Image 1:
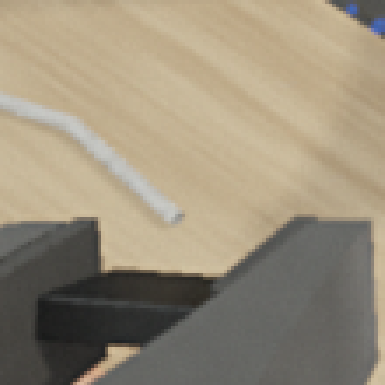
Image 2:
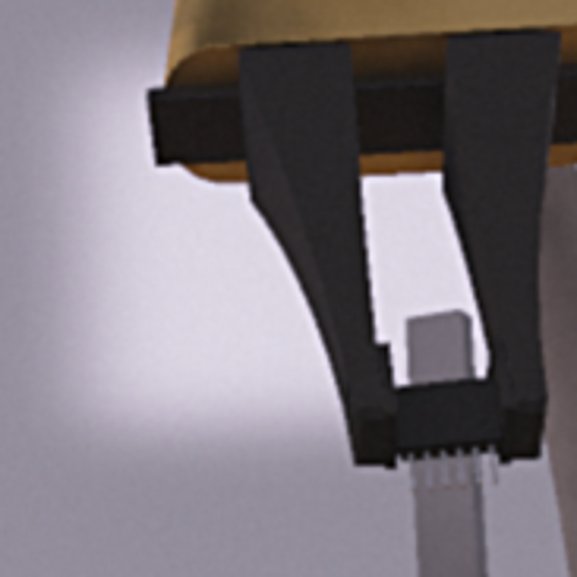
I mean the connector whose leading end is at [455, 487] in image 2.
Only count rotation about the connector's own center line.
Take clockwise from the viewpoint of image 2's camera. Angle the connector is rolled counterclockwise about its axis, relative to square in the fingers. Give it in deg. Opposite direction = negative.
+5.1
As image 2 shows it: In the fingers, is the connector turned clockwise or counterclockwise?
Counterclockwise
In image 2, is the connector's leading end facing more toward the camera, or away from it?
Toward
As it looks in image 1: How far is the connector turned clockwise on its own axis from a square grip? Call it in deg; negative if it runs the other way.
+5.1
